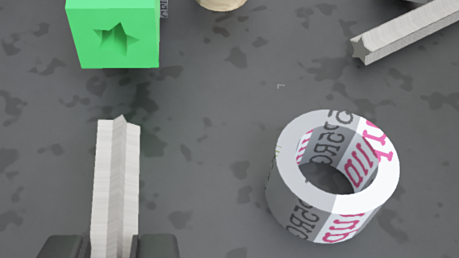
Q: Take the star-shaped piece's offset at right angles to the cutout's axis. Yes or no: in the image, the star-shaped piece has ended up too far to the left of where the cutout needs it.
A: No

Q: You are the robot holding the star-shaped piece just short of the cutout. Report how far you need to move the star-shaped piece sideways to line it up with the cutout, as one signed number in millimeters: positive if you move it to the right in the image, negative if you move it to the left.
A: -2.5 mm

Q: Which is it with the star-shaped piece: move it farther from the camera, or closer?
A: Move it closer to the camera, 2.7 mm.

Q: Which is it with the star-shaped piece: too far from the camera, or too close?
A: Too far from the camera, 2.7 mm.

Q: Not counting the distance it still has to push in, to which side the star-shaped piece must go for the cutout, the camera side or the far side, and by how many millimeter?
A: To the camera side, 2.7 mm.
